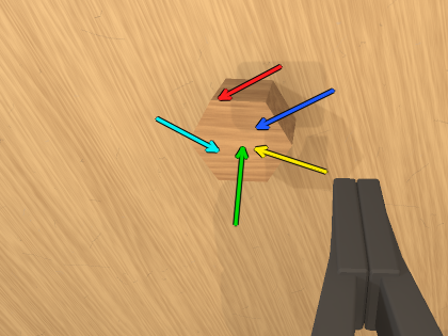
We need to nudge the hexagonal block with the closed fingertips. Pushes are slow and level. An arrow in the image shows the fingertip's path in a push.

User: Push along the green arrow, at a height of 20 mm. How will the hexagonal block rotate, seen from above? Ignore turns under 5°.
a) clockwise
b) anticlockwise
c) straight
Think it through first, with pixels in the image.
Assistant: The push goes from [235, 224] to [242, 148].
In the image, it goes mostly up.
The center of mass is at [246, 129].
The push's line passes through the center of mass.
Pushing up, through the center of mass, slides it with almost no turn.
Answer: c
